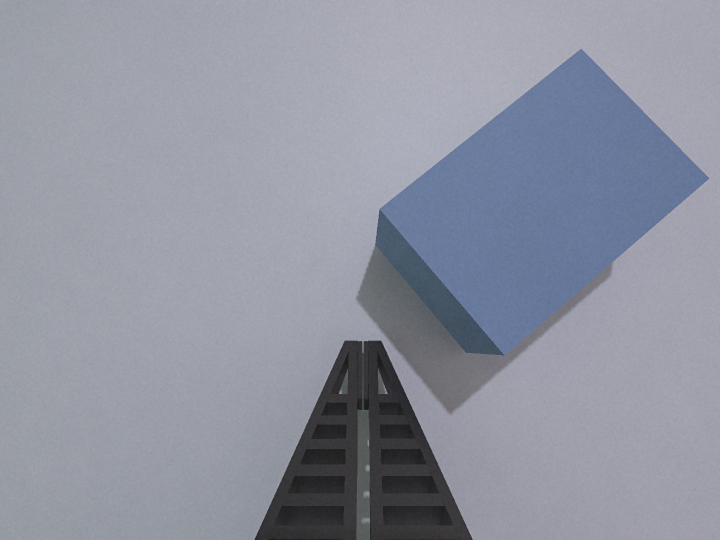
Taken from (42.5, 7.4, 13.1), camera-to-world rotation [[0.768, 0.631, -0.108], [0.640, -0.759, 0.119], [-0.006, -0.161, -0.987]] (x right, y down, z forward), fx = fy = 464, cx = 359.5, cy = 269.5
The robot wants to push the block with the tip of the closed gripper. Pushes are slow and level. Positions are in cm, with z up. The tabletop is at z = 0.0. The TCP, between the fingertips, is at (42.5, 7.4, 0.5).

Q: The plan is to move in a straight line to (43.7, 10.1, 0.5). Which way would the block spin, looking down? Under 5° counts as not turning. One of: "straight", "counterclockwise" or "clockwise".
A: counterclockwise

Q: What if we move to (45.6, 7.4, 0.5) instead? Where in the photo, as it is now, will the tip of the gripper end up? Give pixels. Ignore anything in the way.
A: (454, 424)

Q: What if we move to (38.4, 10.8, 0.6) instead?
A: (328, 158)

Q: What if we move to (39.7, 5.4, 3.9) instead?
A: (191, 330)

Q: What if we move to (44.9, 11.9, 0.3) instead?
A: (533, 277)

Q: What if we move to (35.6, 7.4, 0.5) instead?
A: (177, 189)
